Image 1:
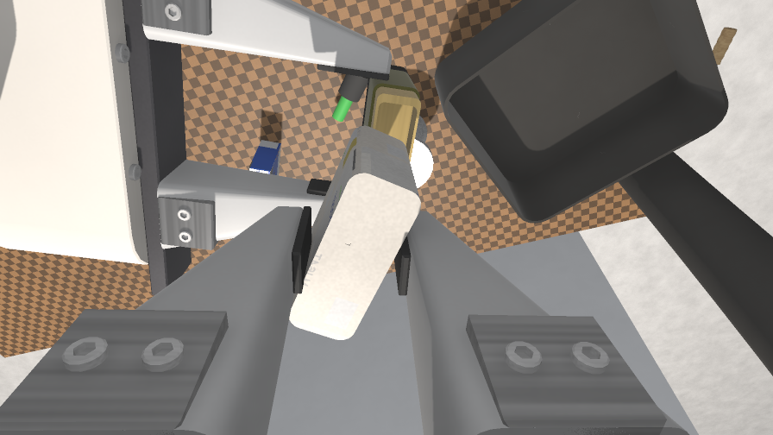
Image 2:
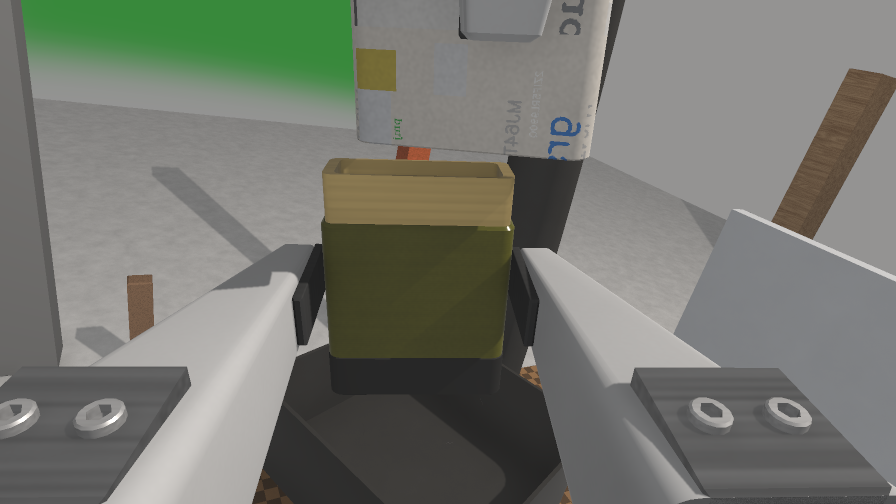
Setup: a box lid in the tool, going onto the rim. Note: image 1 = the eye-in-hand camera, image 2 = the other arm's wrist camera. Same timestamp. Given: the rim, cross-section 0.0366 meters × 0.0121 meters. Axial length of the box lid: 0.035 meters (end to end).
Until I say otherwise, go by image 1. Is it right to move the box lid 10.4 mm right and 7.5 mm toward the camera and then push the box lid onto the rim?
Not yet. Roll the box lid 15.7° counterclockwise, as seen from its rear end. Then make that move, and guide it straight on.
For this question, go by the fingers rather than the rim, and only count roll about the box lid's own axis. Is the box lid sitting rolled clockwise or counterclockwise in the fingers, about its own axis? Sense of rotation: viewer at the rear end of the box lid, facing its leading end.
clockwise
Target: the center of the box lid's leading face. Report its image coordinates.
(354, 197)
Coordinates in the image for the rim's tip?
(389, 160)
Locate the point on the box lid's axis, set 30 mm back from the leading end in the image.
(351, 253)
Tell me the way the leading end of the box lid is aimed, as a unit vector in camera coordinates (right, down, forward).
[-0.04, -0.44, 0.89]
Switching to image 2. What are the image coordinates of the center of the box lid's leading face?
(473, 141)
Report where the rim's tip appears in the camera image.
(419, 167)
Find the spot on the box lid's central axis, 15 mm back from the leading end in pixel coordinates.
(477, 50)
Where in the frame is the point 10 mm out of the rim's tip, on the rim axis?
(420, 116)
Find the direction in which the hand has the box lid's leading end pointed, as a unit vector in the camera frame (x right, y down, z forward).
[-0.03, 0.90, 0.43]
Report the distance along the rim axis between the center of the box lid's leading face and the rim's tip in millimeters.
7.3 mm
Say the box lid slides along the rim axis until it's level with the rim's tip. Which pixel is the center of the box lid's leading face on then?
(470, 181)
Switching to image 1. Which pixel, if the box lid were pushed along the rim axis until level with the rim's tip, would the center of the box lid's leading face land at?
(355, 186)
